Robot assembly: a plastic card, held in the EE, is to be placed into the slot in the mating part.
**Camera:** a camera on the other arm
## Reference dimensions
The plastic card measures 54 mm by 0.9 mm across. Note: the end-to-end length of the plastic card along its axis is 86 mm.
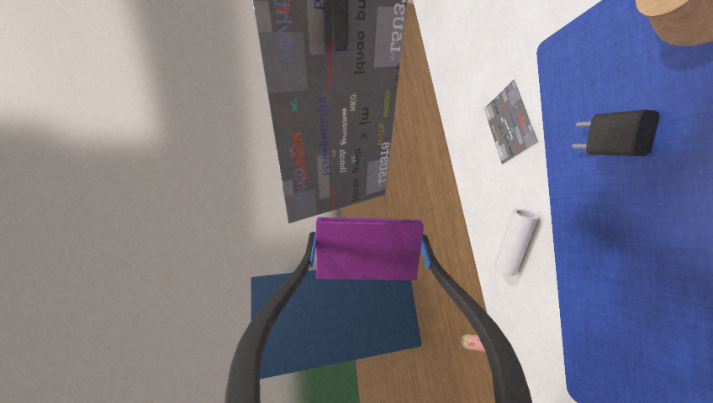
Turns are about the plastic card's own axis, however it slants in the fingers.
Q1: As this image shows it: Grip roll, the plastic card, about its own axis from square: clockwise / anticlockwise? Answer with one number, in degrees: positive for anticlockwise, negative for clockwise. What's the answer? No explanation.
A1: 28
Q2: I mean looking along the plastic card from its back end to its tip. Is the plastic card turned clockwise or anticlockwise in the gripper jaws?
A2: anticlockwise
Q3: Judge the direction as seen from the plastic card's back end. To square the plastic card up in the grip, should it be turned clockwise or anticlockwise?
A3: clockwise
